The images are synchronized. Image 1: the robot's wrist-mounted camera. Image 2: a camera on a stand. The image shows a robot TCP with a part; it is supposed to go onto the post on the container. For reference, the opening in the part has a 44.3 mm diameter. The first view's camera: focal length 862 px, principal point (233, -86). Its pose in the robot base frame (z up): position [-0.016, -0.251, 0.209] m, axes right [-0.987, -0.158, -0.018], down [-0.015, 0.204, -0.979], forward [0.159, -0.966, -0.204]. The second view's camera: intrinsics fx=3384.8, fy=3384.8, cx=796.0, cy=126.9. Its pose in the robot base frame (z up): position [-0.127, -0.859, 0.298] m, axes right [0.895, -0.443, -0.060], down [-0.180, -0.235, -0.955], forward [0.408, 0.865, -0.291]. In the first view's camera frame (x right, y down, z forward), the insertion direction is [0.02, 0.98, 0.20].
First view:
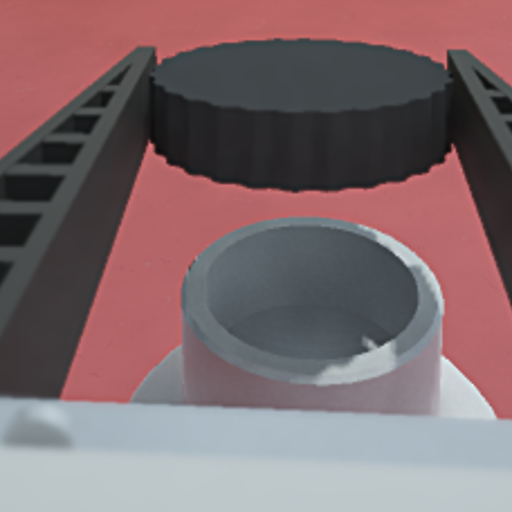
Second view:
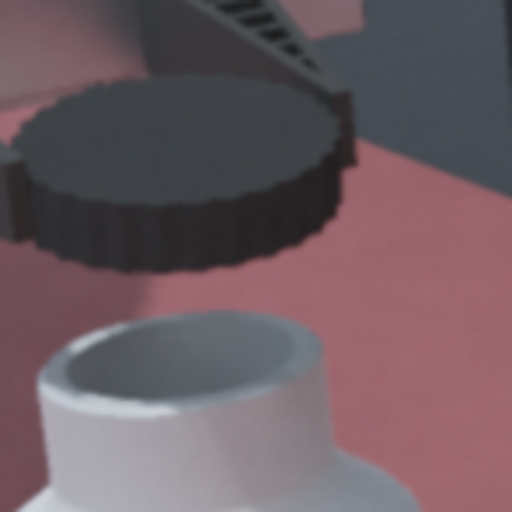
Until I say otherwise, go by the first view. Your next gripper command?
Tilt the part's rear end 8° towards the camera, pivoting on its leading end. Move the part 1.7 mm right and 3.0 mm towards the camera. Then slide it straight on.
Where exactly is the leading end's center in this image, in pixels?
(299, 135)
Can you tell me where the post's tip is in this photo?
(310, 284)
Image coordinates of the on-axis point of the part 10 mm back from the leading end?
(299, 75)
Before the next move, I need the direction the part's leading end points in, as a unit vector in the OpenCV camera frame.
[0.01, 1.00, 0.06]
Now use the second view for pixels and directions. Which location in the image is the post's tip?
(181, 357)
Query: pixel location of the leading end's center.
(180, 203)
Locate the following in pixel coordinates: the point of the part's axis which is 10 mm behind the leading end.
(176, 142)
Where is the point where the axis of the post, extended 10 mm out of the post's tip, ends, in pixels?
(173, 296)
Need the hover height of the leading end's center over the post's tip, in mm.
25.2 mm
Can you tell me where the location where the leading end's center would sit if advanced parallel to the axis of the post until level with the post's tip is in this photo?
(199, 360)
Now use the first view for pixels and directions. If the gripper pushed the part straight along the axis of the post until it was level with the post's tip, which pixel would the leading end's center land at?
(300, 273)
